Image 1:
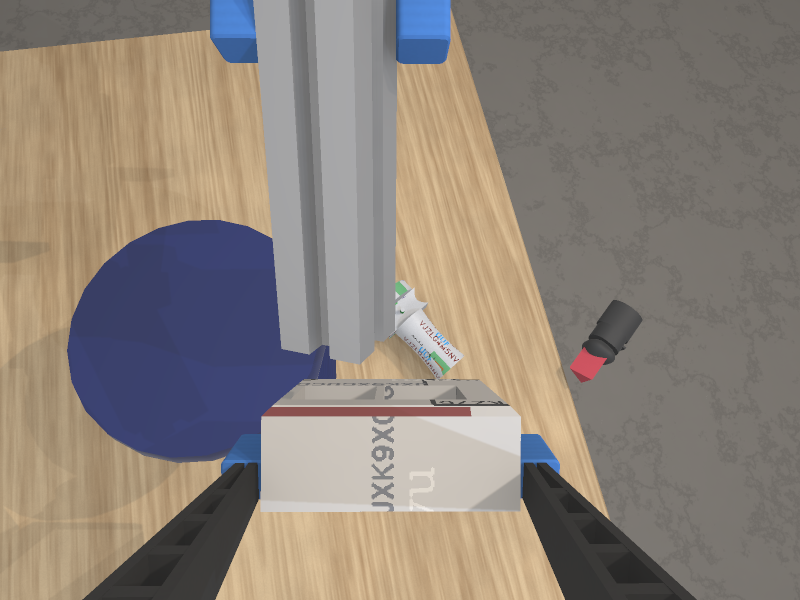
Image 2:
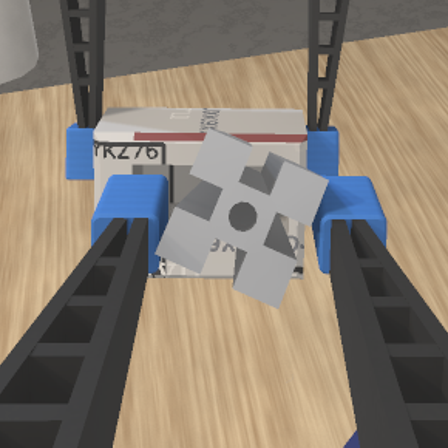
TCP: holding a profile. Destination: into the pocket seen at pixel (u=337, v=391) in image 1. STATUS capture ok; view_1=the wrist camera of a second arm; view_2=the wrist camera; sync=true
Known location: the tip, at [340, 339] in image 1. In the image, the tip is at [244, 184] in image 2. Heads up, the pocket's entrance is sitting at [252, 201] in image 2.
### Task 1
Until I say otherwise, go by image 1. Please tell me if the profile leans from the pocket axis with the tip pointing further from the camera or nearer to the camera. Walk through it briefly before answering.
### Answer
If it were straight, the profile would be seen about 86° from end-on
It's seen about 66° from end-on
Its back end leans 86 - 66 = 20° nearer to the camera, so its tip points further from the camera
Final answer: further

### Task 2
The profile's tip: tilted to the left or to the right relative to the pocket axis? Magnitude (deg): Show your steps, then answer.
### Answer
Tip at [340, 339]
50 mm back along its center line: [333, 116]
If it were straight, that would be at [342, 131]
The difference has a component of 8.4 px to the left
At about 4.52 px/mm, that's 8.4 / 4.52 = 1.9 mm
Its back end leans asin(1.9 / 50) = 2° that way, so its tip points to the right
Final answer: right, 2°

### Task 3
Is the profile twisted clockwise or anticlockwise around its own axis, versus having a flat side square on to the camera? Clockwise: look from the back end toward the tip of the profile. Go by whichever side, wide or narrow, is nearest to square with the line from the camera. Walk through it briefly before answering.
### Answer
Across its tip, its midline runs from [304, 332] to [379, 346]
Square to the camera, that would run from [298, 341] to [382, 337]
So it's rolled about 29° clockwise
Final answer: clockwise

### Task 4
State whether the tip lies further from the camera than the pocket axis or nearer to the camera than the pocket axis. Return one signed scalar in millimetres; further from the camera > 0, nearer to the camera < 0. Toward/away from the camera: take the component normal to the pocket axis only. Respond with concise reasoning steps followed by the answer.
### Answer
Image 1: tip at [340, 339], pocket at [337, 391]
Image 2: tip at [244, 184], pocket at [252, 201]
Let g be the gap along the axis, d the offset away from image 1's camera, and s the offset to the right in image 1
s ≈ 0.9 mm
In image 1 it looks 12.4 mm out along the axis: 0.98 g + 0.18 d = 12.4
In image 2 it looks -4.0 mm out along the axis: 0.42 g + 0.9 d + 0.08 s = -4.0
Solving: g = 14.7 mm, d = -11.4 mm
Final answer: -11.4

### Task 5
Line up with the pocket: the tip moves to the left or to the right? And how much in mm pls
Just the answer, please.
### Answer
left, 0.9 mm

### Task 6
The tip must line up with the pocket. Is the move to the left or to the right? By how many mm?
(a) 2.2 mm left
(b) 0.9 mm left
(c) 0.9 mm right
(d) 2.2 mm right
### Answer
b

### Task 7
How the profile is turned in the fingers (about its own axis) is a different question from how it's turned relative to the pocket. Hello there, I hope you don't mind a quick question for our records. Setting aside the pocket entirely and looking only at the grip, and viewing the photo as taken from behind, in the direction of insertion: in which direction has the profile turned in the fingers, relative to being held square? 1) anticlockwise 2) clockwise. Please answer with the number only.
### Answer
2

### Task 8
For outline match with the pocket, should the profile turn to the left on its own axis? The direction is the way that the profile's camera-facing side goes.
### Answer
no

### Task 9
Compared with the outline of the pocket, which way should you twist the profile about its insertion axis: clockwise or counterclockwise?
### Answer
Twist it counterclockwise.
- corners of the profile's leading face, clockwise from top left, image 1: [281, 348], [325, 318], [395, 330], [360, 364]
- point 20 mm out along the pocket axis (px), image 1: [337, 315]
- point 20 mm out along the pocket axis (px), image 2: [252, 236]
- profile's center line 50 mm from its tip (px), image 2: [243, 201]
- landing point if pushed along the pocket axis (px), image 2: [245, 162]
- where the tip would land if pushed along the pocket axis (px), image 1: [340, 400]
